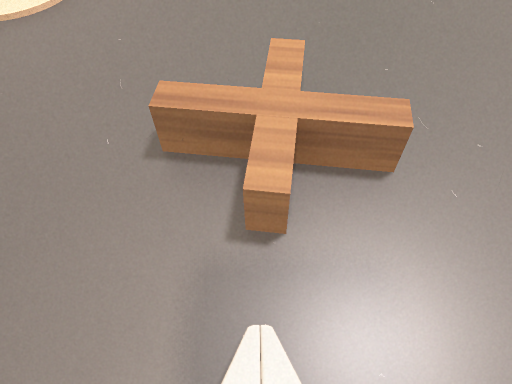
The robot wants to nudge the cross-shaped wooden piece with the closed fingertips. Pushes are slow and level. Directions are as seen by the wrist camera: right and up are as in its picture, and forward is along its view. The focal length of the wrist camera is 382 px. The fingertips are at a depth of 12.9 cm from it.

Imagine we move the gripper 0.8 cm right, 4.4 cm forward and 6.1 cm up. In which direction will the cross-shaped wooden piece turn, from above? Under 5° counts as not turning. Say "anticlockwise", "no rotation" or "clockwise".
no rotation
